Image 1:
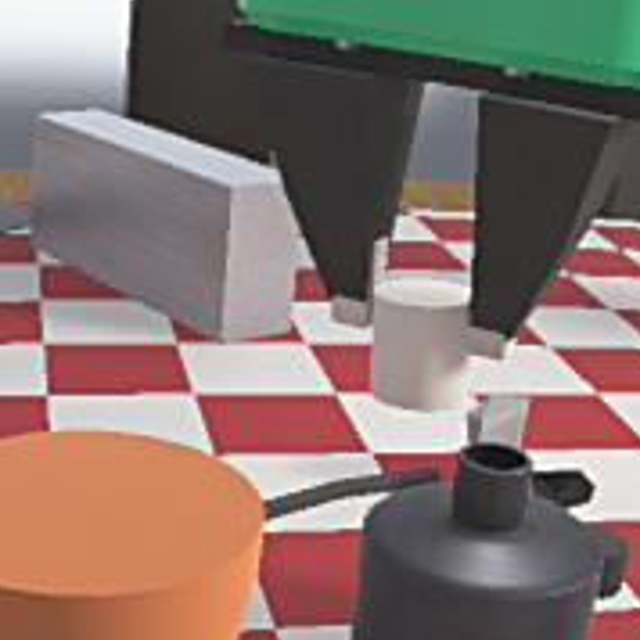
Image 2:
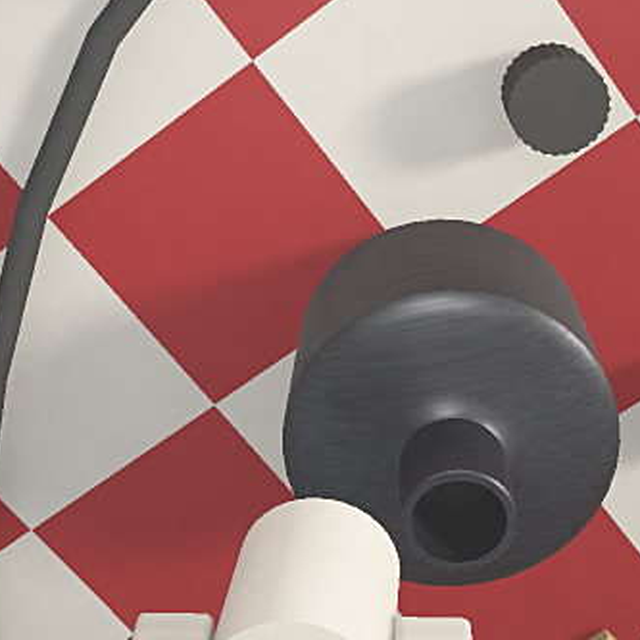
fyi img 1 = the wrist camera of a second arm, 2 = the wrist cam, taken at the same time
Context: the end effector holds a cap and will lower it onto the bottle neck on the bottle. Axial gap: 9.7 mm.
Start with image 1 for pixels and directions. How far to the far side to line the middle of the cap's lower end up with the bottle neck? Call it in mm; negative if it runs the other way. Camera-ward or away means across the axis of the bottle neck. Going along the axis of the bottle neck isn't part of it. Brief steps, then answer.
Image 1: leading end at (418, 394), bottle neck at (495, 457)
Image 2: leading end at (319, 566), bottle neck at (458, 522)
Let g be the gap along the axis, d the offset away from image 1's camera, and s the offset to the right in image 1
s ≈ -18.0 mm
In image 1 it looks 10.8 mm out along the axis: 0.92 g + 0.4 d + 0.01 s = 10.8
In image 2 it looks 3.8 mm out along the axis: 0.59 g - 0.8 d - 0.13 s = 3.8
Solving: g = 9.6 mm, d = 5.3 mm
Answer: -5.3

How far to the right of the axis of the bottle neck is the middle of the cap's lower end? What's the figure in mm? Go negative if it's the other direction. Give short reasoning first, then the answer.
Leading end at (418, 394), bottle neck at (495, 457)
Gap along the axis ≈ 9.7 mm
Pushed straight on, it lands at (413, 435)
Its miss has a component of 84.5 px left
Scale that way ≈ 4.7 px/mm
Offset = 84.5 / 4.7 = 18.0 mm
Answer: -18.0

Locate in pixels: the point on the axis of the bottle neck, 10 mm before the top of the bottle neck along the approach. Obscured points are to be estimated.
(502, 413)

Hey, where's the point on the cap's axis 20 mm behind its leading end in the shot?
(424, 303)

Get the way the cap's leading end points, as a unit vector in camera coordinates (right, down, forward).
[-0.07, 0.91, 0.40]

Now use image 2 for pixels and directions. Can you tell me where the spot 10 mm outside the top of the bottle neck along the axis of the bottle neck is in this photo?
(464, 569)

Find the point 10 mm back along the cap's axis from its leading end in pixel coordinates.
(309, 620)

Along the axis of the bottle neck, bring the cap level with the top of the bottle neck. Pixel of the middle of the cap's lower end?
(324, 519)
